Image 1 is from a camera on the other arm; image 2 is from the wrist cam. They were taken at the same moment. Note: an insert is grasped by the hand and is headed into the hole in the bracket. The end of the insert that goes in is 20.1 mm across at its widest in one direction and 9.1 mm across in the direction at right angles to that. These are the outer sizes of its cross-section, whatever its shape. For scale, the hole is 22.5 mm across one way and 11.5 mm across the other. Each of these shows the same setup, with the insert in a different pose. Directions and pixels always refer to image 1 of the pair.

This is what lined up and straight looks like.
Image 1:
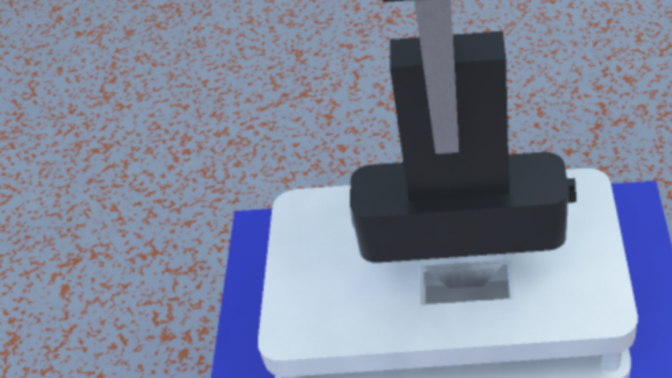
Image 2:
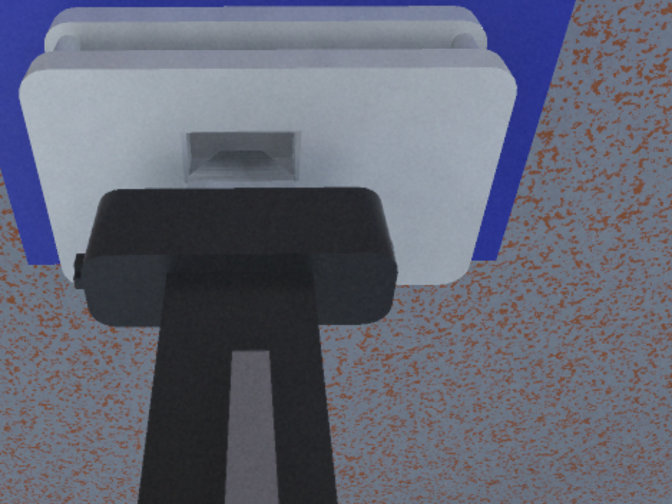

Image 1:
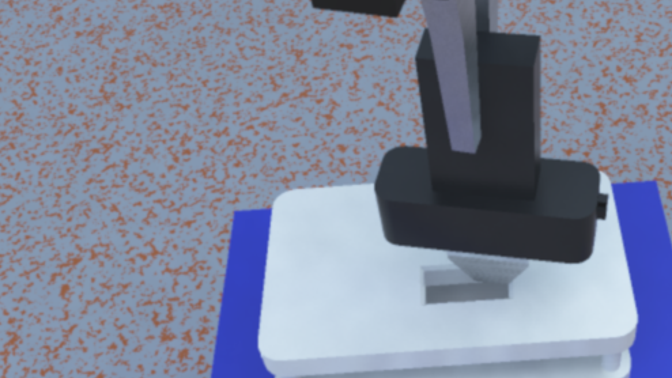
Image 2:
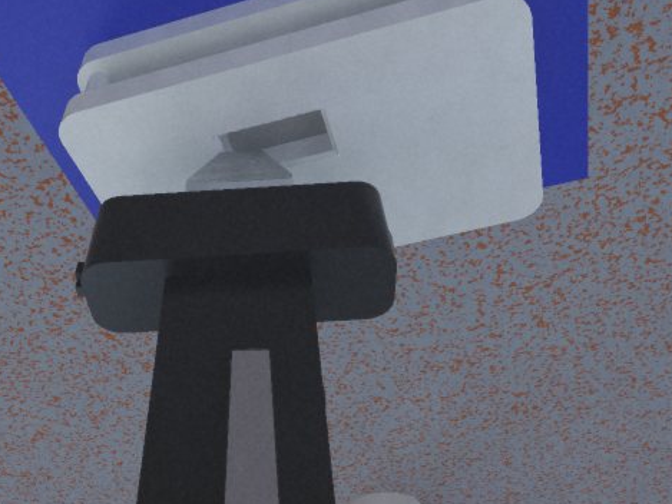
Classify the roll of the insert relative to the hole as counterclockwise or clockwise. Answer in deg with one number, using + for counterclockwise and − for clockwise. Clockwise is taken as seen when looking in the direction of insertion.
-14
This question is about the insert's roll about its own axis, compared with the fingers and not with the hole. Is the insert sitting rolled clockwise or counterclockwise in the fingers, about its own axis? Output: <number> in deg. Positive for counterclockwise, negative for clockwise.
4
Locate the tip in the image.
(492, 276)
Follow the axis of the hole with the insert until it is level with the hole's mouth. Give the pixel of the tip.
(493, 287)
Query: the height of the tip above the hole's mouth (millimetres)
4
